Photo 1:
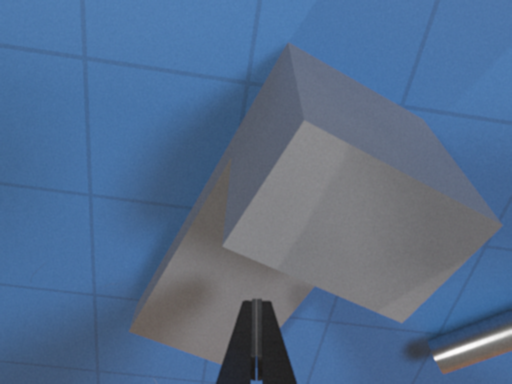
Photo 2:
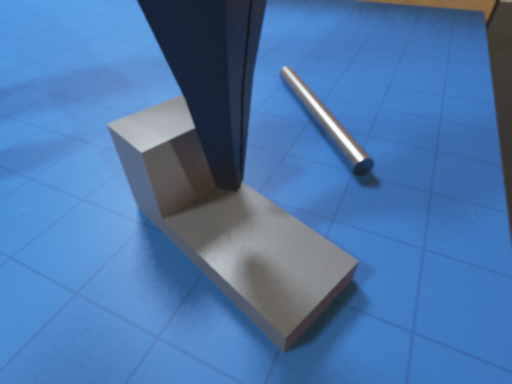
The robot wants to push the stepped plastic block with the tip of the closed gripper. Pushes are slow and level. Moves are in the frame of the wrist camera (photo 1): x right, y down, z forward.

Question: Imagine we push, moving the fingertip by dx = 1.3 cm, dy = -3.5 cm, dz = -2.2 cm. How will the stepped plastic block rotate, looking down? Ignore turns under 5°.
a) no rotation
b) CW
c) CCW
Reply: a

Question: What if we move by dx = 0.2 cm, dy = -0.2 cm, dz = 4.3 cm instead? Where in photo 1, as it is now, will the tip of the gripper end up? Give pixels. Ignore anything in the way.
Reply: (261, 279)

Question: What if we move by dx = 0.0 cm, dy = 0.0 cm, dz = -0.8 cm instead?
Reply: (256, 316)

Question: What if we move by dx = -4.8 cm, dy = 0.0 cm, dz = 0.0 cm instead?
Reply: (111, 310)
